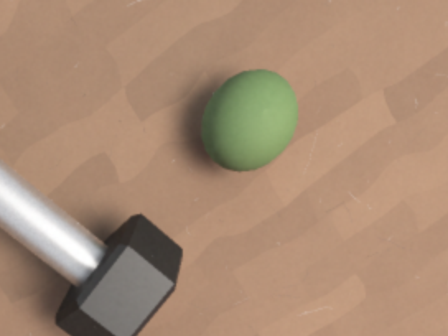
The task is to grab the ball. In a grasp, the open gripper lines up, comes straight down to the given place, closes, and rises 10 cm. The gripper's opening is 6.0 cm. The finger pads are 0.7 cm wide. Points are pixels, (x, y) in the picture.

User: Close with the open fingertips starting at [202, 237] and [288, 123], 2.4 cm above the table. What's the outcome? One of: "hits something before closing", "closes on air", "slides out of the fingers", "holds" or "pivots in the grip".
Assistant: hits something before closing
